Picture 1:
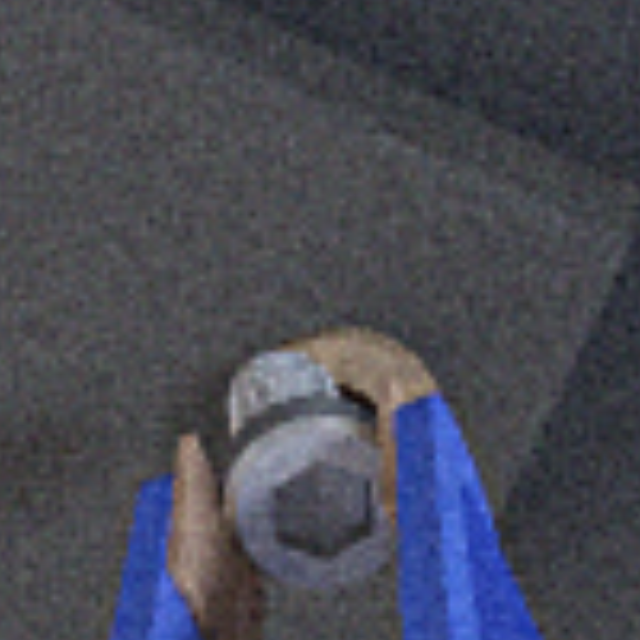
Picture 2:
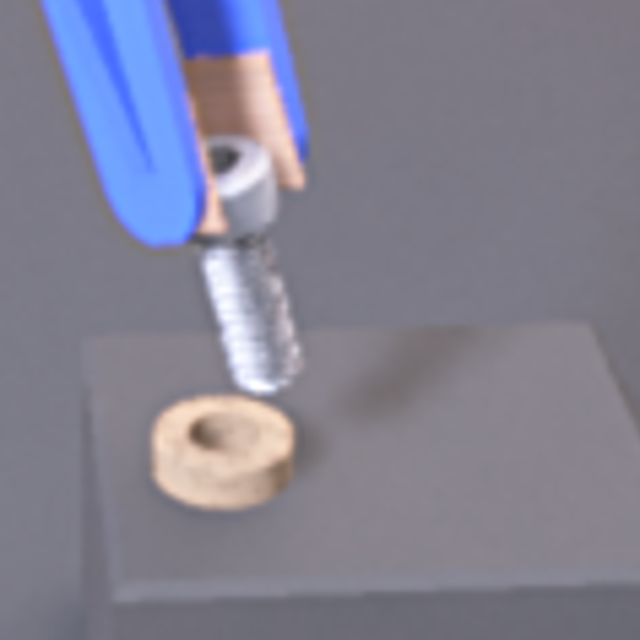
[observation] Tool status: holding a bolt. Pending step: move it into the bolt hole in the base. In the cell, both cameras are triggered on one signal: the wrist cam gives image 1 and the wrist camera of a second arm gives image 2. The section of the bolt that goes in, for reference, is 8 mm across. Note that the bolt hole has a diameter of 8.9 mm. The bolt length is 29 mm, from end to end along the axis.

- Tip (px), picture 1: (280, 398)
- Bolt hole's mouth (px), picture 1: (332, 436)
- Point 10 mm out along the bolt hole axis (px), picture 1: (312, 464)
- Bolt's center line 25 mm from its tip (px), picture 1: (316, 494)
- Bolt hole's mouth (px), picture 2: (224, 432)
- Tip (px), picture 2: (267, 371)
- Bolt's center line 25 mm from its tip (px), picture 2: (219, 190)
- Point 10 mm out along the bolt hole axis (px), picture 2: (226, 359)
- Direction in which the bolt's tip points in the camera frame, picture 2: [0.23, 0.78, 0.58]
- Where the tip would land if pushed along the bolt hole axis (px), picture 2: (264, 448)
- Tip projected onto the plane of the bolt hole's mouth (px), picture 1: (303, 372)

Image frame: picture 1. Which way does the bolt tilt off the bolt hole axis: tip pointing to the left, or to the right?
Left

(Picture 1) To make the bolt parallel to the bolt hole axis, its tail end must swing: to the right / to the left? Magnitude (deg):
Left, 15 degrees

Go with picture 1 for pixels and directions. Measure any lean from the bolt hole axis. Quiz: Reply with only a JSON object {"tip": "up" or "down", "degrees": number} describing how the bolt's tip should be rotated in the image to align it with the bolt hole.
{"tip": "down", "degrees": 3}

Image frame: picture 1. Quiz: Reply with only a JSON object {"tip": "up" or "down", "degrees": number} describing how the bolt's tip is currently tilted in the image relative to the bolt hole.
{"tip": "up", "degrees": 3}

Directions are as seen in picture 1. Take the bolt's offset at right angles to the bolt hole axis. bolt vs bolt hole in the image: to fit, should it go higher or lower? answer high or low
low

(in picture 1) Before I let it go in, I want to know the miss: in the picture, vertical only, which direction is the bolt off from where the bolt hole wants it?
Up
